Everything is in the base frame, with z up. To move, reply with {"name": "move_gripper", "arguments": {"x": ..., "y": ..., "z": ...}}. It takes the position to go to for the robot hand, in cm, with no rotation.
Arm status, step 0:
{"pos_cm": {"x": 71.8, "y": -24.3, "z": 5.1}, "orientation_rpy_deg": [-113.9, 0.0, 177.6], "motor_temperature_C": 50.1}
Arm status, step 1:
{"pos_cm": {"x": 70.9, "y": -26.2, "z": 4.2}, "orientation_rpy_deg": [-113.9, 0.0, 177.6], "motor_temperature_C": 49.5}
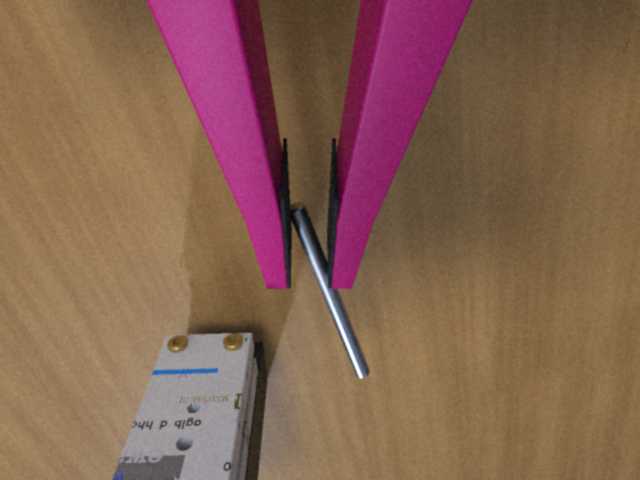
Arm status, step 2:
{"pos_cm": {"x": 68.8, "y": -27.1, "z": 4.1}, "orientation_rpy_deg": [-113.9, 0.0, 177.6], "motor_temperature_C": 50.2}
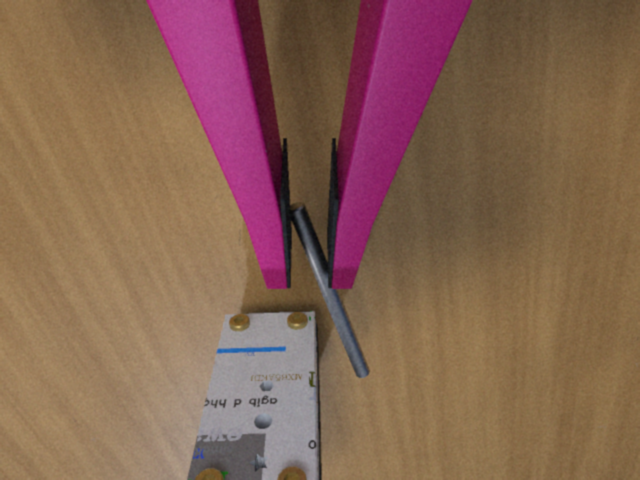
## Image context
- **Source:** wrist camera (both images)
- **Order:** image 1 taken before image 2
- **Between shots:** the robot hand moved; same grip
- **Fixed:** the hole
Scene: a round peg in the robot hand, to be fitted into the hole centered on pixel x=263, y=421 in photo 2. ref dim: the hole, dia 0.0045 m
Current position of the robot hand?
{"x": 68.8, "y": -27.1, "z": 4.1}
